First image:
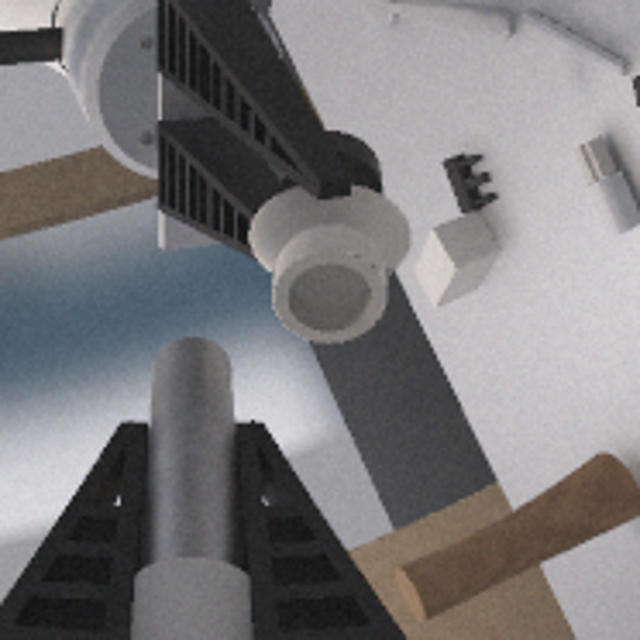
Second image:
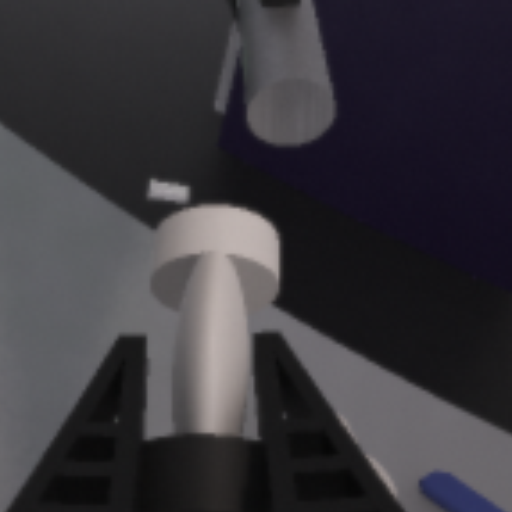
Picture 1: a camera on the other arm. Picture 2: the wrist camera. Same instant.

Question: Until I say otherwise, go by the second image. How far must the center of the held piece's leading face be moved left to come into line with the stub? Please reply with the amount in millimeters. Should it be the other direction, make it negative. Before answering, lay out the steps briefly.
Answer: Leading end at (216, 240), stub at (291, 113)
Gap along the axis ≈ 4.8 mm
Pushed straight on, it lands at (215, 223)
Its miss has a component of 85.4 px left
Scale that way ≈ 5.49 px/mm
Offset = 85.4 / 5.49 = 15.6 mm
Answer: -15.6
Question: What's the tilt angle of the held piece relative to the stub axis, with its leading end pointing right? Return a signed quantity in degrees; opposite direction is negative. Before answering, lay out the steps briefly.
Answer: Leading end at (216, 240)
50 mm back along its center line: (205, 481)
If it were straight, that would be at (224, 463)
The difference has a component of 22.9 px left
At about 6.61 px/mm, that's 22.9 / 6.61 = 3.5 mm
Its rear end leans asin(3.5 / 50) = 4° that way, so its leading end points right
Answer: 4
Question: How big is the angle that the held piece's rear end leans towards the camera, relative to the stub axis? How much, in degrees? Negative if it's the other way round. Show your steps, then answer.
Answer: If it were straight, the held piece would be seen about 47° from end-on
It's seen about 55° from end-on
Its rear end leans 55 - 47 = 8° farther from the camera, so its leading end points closer to the camera
Answer: -8
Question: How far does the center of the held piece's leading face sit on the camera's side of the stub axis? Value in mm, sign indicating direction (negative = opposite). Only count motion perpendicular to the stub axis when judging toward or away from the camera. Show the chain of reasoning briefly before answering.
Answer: The second image: leading end at (216, 240), stub at (291, 113)
The first image: leading end at (329, 298), stub at (192, 368)
Let g be the gap along the axis, d the offset away from the second image's camera, and s the offset to the right in the second image
s ≈ -15.5 mm
In the second image it looks 22.4 mm out along the axis: 0.64 g + 0.77 d + 0.05 s = 22.4
In the first image it looks 27.3 mm across the axis (right is positive): 1.0 d - 0.08 s = 27.3
Solving: g = 4.9 mm, d = 26.1 mm
Answer: -26.1
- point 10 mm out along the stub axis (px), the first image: (192, 343)
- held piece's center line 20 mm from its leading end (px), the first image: (330, 251)
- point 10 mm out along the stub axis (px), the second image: (297, 149)
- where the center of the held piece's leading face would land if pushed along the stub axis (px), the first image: (333, 310)
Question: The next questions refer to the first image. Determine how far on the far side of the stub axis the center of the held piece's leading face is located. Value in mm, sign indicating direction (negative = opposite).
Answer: -9.7
